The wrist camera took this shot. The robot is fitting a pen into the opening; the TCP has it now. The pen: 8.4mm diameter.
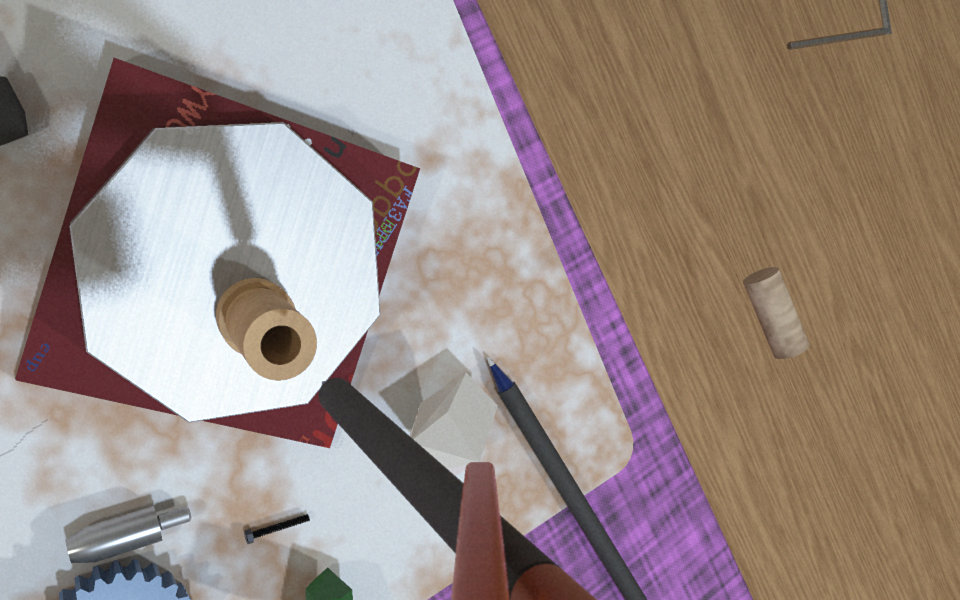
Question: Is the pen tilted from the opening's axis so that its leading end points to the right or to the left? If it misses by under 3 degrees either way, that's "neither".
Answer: neither

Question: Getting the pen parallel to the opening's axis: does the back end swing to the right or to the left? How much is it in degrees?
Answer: 1 degree right

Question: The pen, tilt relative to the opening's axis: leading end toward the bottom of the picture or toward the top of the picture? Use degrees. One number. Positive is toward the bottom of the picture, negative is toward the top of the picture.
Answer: 3

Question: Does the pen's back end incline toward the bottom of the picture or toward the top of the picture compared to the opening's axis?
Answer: Up

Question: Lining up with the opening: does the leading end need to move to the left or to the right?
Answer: Left

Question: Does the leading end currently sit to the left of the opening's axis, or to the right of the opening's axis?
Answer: Right

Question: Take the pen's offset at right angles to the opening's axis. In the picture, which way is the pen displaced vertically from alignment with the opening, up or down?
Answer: Down

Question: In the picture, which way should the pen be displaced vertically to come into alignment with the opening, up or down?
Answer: Up
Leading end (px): (323,382)
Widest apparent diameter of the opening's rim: 41 px
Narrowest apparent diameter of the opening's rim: 39 px
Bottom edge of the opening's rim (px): (281,364)
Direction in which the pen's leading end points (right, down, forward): [-0.36, -0.12, 0.93]
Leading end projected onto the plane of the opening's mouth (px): (293,350)
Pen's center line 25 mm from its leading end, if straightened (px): (347,409)
